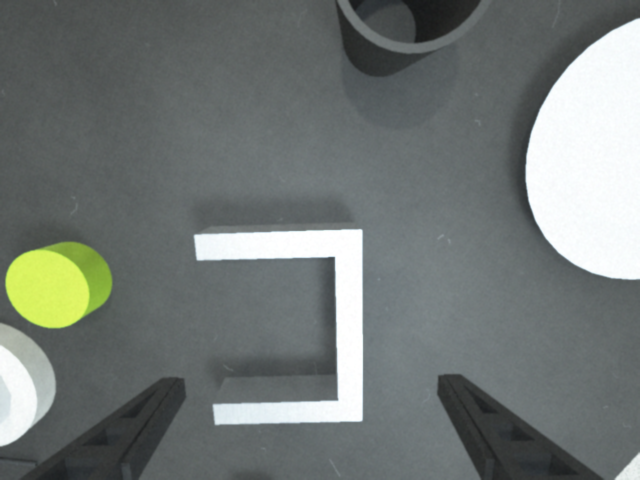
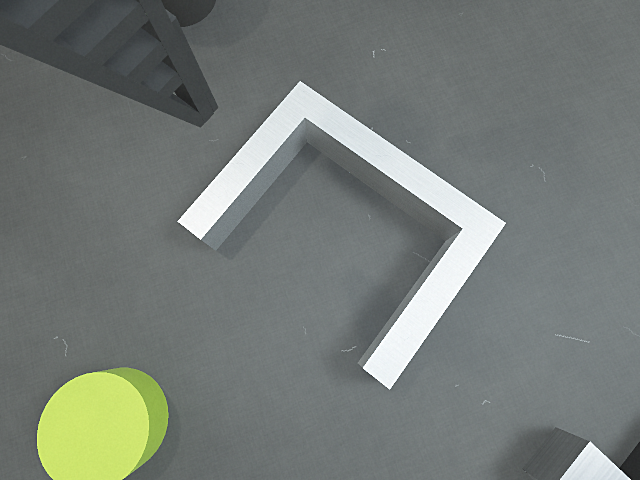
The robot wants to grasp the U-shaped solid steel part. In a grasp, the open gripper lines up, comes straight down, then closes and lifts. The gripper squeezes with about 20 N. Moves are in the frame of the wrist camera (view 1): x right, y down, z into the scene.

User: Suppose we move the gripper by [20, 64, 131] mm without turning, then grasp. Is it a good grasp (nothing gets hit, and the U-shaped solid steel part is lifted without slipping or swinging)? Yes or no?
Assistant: No

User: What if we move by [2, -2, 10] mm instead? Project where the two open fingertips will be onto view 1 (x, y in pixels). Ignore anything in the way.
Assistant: [204, 367] and [432, 364]

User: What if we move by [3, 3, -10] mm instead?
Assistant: [182, 411] and [459, 408]

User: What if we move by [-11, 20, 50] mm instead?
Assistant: [205, 384] and [374, 381]
